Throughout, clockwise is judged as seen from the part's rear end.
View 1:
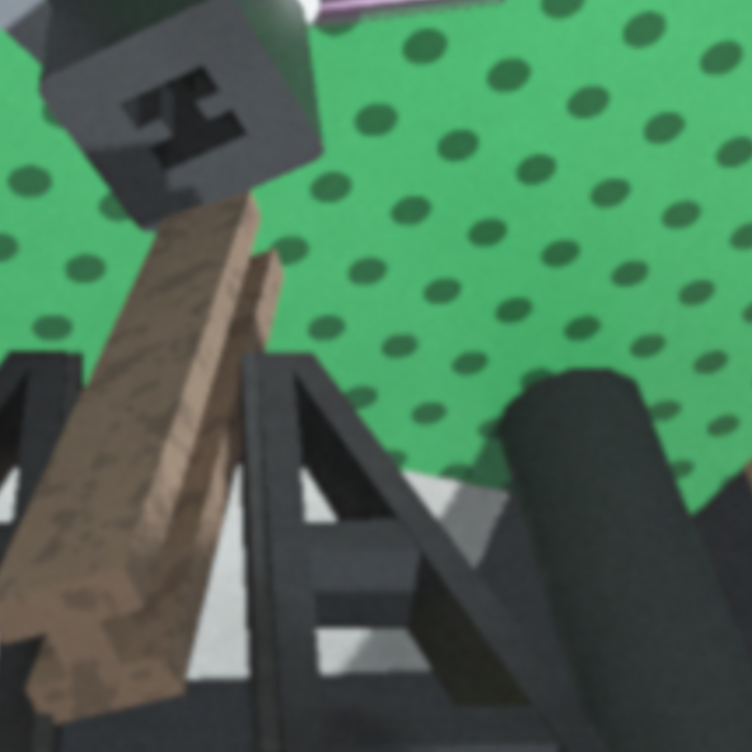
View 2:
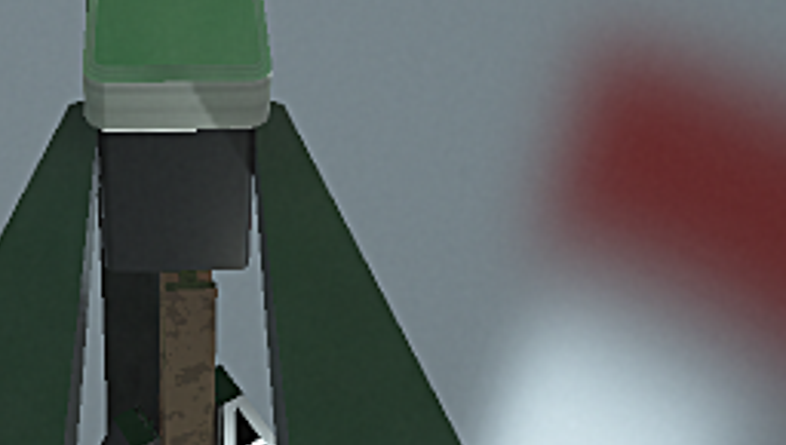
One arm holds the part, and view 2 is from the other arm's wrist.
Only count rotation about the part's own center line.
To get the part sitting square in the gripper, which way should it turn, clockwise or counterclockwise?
clockwise
